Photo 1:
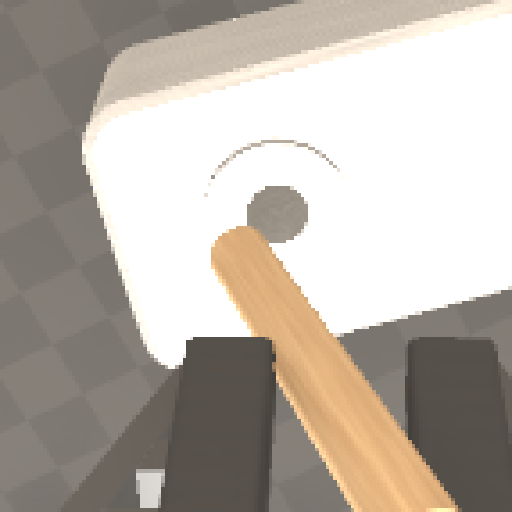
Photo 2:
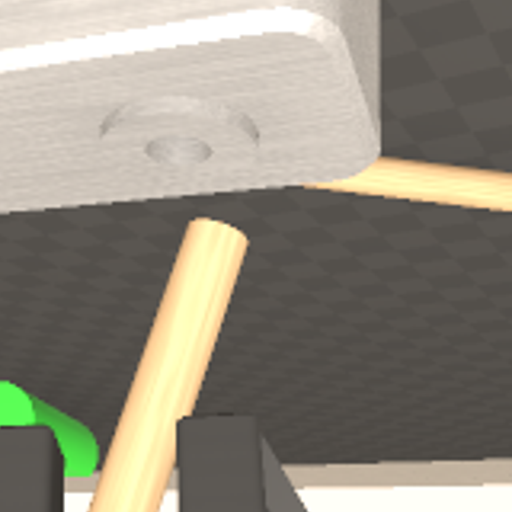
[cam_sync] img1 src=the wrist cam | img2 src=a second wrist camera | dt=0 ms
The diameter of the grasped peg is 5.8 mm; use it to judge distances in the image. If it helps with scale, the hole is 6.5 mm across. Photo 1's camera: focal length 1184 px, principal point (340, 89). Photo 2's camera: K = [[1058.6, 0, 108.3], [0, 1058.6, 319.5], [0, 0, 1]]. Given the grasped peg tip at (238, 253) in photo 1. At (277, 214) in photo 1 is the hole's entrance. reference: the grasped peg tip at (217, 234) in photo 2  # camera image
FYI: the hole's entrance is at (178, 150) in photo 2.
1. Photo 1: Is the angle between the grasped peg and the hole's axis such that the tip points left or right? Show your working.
Tip at (238, 253)
30 mm back along its center line: (351, 428)
If it were straight, that would be at (244, 424)
The difference has a component of 107.2 px right
At about 13.9 px/mm, that's 107.2 / 13.9 = 7.7 mm
Its back end leans asin(7.7 / 30) = 15° that way, so its tip points left
Final answer: Left

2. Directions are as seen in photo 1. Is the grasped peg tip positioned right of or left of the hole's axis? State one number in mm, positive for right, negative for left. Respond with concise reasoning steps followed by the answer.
Tip at (238, 253), hole at (277, 214)
Gap along the axis ≈ 8.8 mm
Pushed straight in, it lands at (237, 219)
Its miss has a component of 40.8 px left
Scale that way ≈ 9.78 px/mm
Offset = 40.8 / 9.78 = 4.2 mm
Final answer: -4.2

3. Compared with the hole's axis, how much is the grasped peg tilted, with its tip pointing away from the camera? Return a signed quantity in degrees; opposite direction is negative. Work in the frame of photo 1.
-4
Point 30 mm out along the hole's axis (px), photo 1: (295, 356)
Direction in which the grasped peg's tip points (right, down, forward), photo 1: [-0.35, -0.30, 0.89]
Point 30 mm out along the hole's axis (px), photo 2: (161, 459)
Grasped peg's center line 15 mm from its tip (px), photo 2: (167, 381)
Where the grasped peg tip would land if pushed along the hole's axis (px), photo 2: (221, 149)
